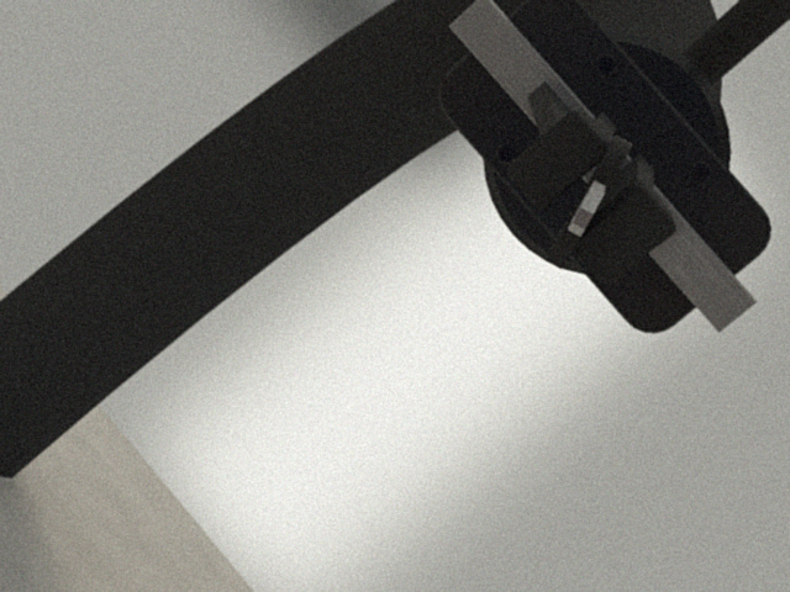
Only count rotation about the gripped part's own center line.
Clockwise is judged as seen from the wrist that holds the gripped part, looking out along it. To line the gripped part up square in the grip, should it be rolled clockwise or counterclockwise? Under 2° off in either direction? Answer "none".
counterclockwise
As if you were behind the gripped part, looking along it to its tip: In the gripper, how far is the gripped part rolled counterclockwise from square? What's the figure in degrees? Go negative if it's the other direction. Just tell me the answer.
-20
